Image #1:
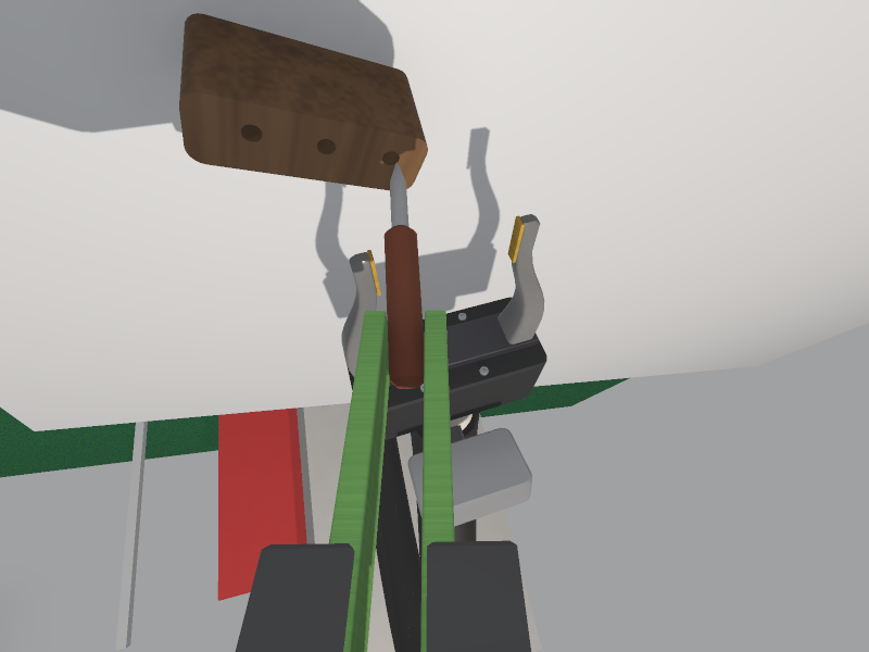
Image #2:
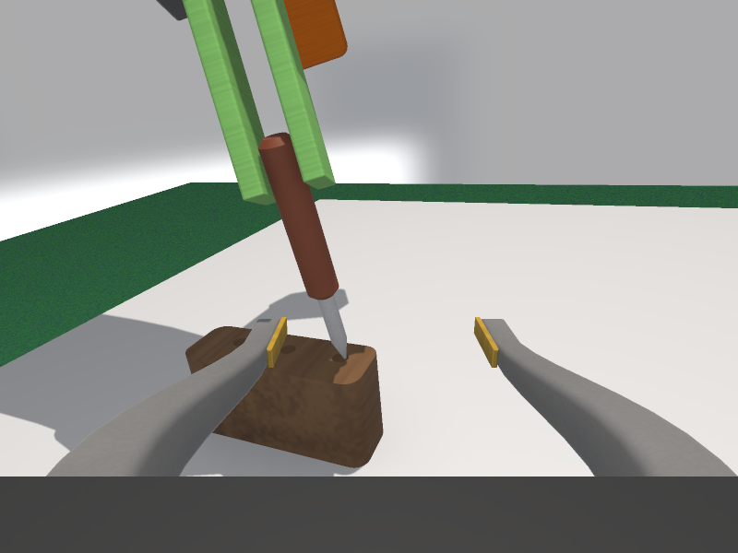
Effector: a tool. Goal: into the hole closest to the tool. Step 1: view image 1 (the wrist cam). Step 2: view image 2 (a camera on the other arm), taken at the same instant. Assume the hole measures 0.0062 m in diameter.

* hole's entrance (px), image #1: (390, 158)
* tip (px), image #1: (396, 163)
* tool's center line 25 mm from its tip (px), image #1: (400, 223)
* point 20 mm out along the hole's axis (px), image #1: (401, 201)
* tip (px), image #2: (345, 358)
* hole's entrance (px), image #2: (340, 357)
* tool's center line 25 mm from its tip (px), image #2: (326, 301)
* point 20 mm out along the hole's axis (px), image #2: (334, 309)
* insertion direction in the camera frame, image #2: [0.08, 0.91, 0.41]
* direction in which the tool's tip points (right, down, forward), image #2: [0.22, 0.85, 0.49]
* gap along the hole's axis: 0.8 mm
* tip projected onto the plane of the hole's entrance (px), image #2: (345, 360)
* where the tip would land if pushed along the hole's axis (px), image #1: (396, 161)
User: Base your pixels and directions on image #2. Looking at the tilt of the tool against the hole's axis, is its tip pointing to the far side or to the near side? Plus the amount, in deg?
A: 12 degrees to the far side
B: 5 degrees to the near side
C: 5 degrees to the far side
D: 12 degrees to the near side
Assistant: C
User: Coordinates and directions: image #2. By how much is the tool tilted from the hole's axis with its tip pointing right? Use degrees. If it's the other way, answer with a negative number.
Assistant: +9
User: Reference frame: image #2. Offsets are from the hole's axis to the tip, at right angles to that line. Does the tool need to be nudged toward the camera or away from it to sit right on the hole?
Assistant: Away from it
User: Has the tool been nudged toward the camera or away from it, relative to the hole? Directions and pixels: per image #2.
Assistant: Toward it
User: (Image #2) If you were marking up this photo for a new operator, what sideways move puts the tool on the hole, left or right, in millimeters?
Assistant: Left, 1.7 mm
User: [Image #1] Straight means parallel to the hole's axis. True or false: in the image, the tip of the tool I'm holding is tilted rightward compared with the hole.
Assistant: True
